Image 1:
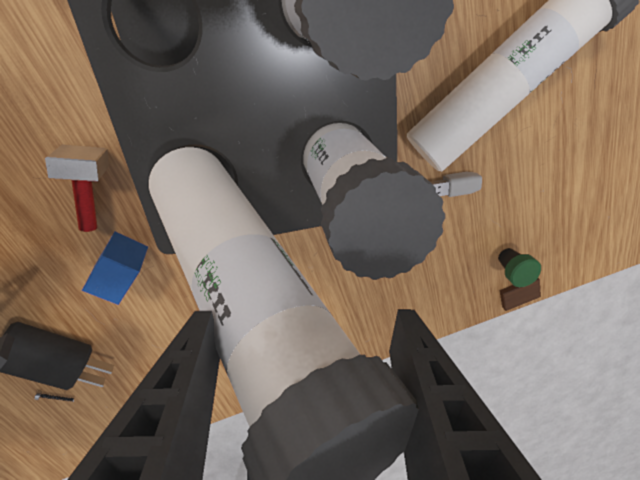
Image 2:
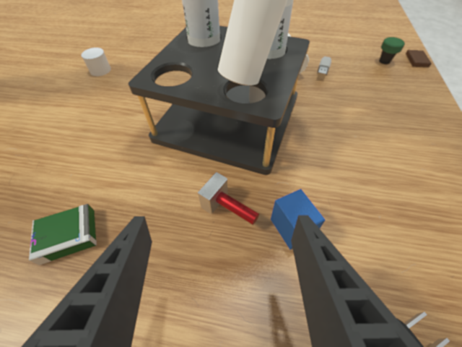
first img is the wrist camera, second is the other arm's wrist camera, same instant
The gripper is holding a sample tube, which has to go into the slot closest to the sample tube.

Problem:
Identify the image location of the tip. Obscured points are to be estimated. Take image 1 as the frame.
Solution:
[187, 181]

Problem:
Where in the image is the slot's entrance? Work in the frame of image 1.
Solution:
[198, 182]

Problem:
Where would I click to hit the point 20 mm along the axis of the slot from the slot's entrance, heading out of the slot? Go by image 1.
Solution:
[194, 203]

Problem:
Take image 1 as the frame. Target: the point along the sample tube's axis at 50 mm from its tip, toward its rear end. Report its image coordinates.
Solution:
[233, 261]

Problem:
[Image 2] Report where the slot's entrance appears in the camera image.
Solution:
[245, 88]

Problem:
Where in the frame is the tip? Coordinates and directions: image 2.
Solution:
[238, 76]

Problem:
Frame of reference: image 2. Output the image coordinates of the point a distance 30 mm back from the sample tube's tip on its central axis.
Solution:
[253, 26]

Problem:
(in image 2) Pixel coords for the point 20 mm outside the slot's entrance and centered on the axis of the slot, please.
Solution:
[246, 61]

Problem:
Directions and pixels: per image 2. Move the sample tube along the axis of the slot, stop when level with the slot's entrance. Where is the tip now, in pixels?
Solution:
[238, 89]

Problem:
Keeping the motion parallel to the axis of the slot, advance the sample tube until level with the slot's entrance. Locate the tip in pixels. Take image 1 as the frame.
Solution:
[189, 172]

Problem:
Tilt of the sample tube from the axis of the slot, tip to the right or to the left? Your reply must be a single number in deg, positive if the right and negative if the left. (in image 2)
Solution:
-16

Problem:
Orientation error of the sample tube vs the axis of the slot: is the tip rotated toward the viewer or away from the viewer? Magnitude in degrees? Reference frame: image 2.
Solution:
toward, 13°

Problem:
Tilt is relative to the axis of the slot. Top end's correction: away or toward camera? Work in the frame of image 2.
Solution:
toward

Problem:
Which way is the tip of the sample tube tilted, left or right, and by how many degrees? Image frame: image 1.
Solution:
Left, 20 degrees

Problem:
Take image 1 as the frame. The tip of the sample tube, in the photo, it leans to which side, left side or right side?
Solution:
left
